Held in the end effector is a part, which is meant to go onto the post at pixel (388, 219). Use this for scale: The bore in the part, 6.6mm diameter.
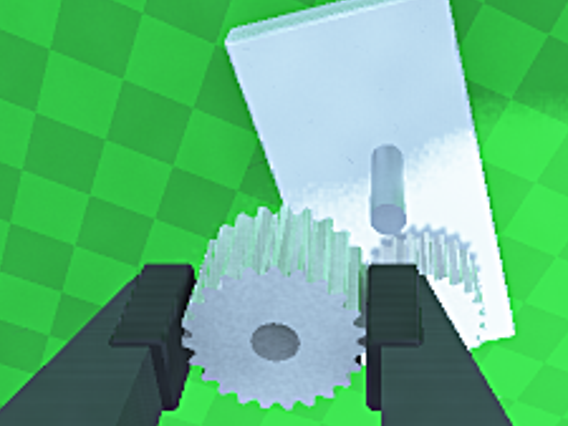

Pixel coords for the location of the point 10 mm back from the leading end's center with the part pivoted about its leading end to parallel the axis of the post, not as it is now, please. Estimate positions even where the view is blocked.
(278, 317)

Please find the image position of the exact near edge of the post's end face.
(390, 203)

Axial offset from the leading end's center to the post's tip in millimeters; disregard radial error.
17.4 mm

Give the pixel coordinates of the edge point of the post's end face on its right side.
(406, 221)

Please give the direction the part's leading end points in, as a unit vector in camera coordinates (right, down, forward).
[-0.01, -0.56, 0.83]

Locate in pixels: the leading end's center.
(286, 276)

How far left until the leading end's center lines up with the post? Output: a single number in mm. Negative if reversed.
-15.5

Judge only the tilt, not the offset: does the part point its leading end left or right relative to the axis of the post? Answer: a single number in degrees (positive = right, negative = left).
-0.4

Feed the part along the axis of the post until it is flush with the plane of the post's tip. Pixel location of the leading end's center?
(296, 218)

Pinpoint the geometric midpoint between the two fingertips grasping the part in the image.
(283, 296)
